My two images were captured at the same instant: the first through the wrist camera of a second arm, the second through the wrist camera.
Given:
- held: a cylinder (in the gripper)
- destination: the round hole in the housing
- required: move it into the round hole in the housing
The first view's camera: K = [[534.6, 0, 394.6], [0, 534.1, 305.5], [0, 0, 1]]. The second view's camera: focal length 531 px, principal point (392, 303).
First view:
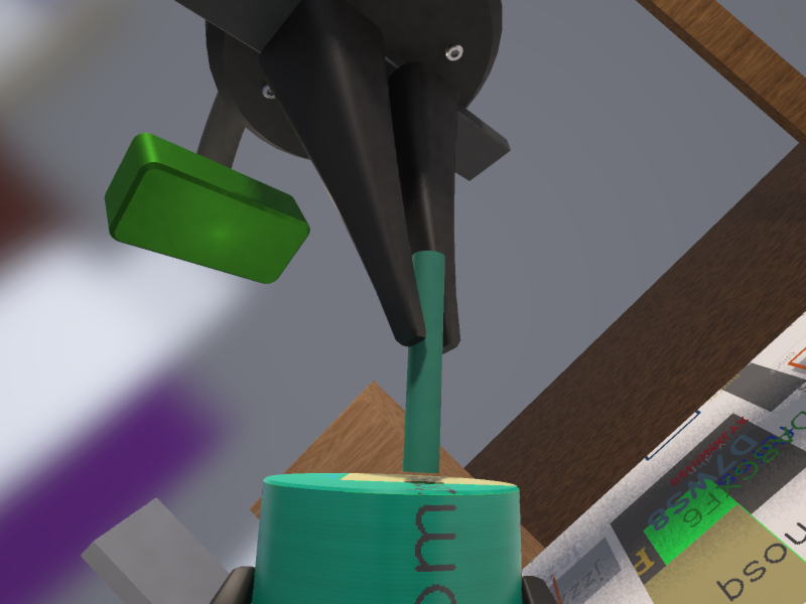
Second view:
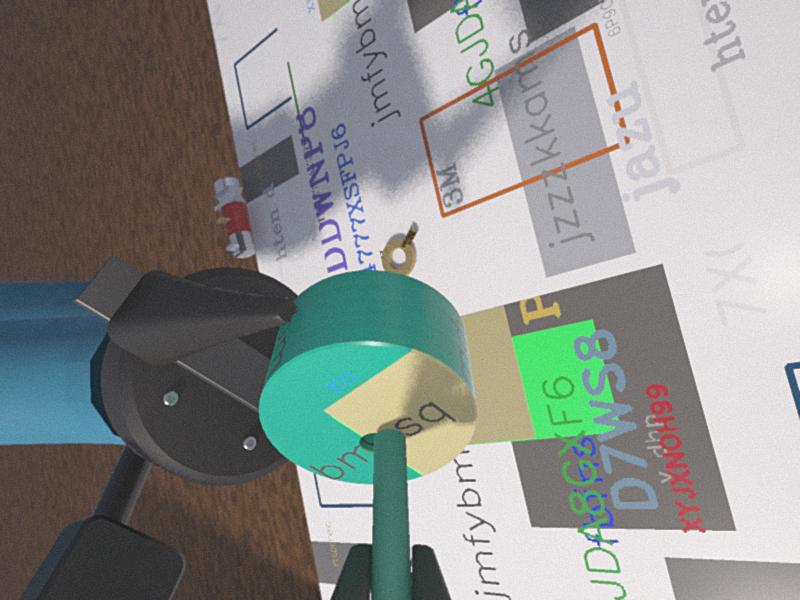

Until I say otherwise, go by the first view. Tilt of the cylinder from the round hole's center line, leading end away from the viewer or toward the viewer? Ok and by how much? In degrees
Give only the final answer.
toward, 1°
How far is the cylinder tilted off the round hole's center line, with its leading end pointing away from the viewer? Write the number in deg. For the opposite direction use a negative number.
-1
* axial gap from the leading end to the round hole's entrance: 2 mm
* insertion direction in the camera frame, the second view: [0.02, -0.62, 0.78]
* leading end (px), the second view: (389, 439)
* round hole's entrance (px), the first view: (424, 482)
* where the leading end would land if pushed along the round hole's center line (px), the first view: (420, 480)
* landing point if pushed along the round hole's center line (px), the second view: (390, 433)
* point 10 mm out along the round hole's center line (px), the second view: (373, 481)
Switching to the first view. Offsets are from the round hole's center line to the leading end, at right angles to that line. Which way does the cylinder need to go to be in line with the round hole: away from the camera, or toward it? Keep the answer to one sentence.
It needs to go toward the camera.
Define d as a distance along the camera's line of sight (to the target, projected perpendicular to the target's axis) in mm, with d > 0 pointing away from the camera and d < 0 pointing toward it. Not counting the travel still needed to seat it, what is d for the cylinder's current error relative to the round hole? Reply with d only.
5
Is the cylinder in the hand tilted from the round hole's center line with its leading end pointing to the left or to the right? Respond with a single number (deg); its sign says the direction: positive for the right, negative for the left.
-1
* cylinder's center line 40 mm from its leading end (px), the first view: (427, 280)
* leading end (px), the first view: (420, 472)
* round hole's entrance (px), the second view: (375, 443)
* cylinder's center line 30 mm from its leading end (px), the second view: (391, 574)
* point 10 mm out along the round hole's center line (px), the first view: (424, 428)
